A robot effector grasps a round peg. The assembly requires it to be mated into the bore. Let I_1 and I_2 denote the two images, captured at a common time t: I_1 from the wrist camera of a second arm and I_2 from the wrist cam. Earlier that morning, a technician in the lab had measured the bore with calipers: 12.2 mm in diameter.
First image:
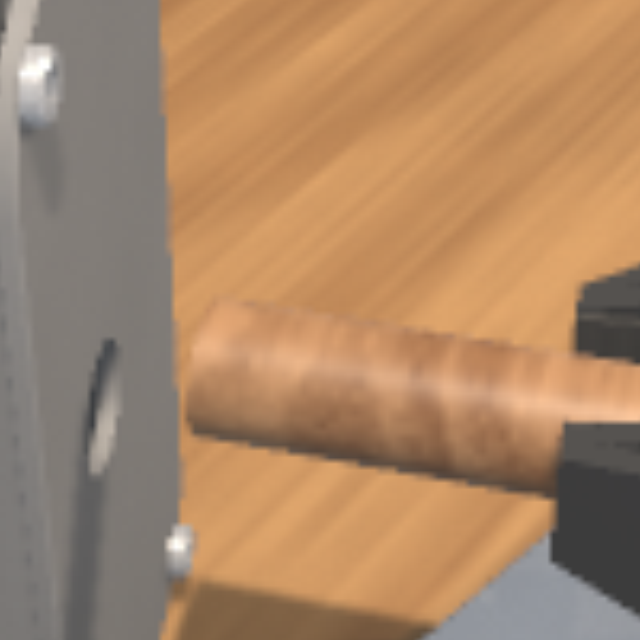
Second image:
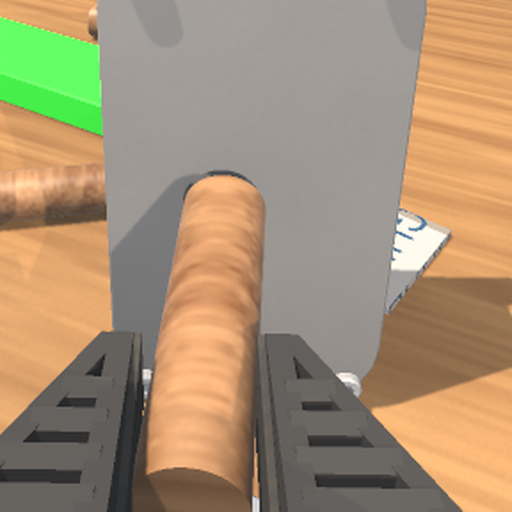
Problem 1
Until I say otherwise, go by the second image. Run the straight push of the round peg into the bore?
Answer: Not yet. Swing the round peg's tail end 5° to the right, pivoting on its tip. Shift the round peg 5.7 mm away from the viewer. Then slide it straight in.
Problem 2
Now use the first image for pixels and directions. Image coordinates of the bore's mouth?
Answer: (103, 407)
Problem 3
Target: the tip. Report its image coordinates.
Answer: (206, 366)
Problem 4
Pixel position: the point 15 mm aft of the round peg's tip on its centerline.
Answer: (381, 396)
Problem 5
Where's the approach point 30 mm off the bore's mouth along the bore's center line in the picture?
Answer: (451, 446)
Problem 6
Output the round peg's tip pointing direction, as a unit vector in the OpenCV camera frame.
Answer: [-0.96, -0.16, 0.24]
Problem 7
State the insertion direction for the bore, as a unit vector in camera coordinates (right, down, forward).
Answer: [-0.98, -0.10, 0.17]
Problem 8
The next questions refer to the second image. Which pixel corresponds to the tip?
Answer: (224, 209)
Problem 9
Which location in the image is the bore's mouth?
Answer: (221, 201)
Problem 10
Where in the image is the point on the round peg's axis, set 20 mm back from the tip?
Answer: (212, 311)
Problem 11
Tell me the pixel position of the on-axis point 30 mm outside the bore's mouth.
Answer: (224, 351)
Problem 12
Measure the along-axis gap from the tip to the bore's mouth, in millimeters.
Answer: 9.2 mm
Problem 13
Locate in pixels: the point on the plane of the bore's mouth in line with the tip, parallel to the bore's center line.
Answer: (223, 171)
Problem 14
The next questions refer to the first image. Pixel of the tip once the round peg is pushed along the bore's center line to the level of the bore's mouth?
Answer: (100, 355)
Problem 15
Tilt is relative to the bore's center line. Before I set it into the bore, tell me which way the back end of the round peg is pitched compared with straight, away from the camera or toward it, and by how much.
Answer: Toward the camera by 4°
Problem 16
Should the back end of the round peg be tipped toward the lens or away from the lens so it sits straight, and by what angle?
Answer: Away from the lens, 4°
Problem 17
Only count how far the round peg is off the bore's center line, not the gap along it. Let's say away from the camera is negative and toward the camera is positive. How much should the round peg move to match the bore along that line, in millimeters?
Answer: -3.6 mm
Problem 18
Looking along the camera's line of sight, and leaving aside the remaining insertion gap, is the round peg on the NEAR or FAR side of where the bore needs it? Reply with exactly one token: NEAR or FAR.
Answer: NEAR
